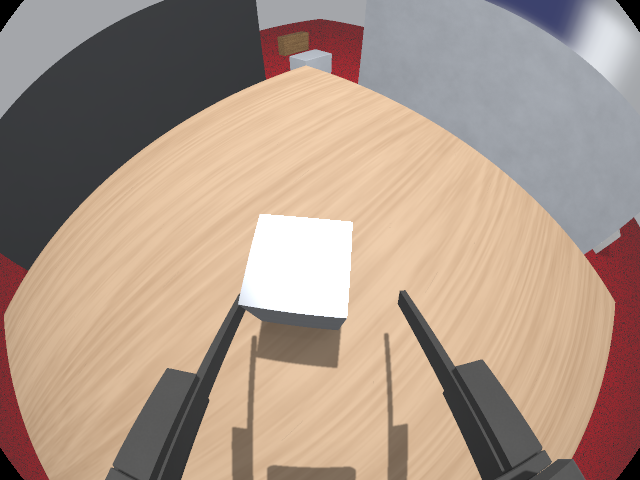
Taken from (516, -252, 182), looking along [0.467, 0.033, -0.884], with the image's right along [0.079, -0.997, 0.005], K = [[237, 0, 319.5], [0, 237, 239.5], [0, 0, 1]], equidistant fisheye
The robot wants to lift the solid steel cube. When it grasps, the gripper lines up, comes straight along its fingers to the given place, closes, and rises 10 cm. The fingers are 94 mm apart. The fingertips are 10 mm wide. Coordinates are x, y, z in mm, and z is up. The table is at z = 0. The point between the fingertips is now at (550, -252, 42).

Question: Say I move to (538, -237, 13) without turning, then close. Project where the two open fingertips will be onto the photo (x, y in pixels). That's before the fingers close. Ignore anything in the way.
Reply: (235, 321) and (365, 321)

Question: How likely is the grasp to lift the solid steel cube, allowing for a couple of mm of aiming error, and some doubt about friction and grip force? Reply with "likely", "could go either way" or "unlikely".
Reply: unlikely

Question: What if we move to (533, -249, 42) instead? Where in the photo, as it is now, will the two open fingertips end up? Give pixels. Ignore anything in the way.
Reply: (237, 324) and (394, 322)

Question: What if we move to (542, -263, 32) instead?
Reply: (265, 317) and (409, 312)

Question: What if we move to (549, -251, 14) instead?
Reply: (256, 309) and (385, 307)

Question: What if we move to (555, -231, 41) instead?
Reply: (218, 287) and (365, 287)

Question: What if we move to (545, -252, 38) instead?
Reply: (246, 308) and (396, 306)

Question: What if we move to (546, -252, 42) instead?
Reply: (244, 306) and (397, 303)

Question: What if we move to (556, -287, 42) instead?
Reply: (303, 296) and (445, 288)
